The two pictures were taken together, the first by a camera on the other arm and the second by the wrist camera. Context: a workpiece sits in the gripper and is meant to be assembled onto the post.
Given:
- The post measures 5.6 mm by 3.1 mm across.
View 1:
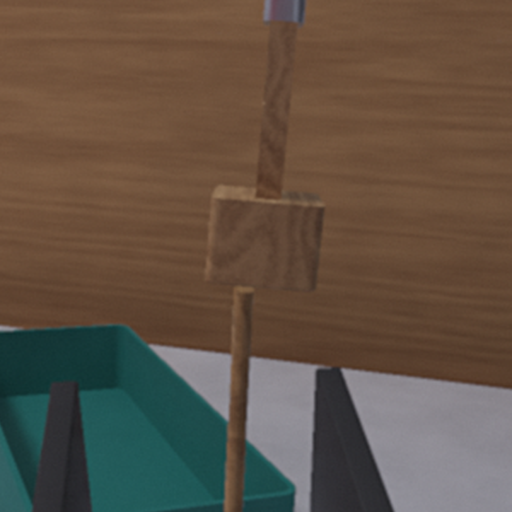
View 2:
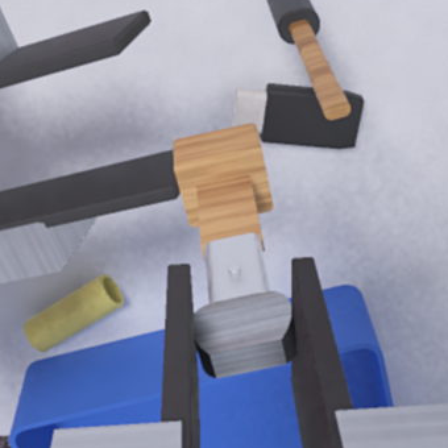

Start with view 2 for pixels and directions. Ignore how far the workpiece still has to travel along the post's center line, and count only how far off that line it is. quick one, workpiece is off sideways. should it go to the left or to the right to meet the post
to the right

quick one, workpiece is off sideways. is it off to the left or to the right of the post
to the left

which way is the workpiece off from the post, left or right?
left

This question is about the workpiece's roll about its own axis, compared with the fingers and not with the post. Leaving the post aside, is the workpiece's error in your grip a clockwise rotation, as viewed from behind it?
No

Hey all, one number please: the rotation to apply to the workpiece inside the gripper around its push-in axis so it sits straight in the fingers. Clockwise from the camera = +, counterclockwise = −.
10°

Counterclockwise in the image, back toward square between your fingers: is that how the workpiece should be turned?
No

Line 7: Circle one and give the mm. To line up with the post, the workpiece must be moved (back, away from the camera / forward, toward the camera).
Forward, toward the camera, 0.7 mm

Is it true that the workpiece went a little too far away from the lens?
Yes

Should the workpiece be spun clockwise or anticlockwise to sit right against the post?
anticlockwise

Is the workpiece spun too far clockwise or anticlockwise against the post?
clockwise

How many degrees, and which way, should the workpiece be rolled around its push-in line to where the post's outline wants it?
4° counterclockwise.

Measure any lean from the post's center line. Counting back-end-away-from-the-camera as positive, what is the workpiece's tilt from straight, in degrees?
2 degrees

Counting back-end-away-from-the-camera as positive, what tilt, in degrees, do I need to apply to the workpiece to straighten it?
-2 degrees
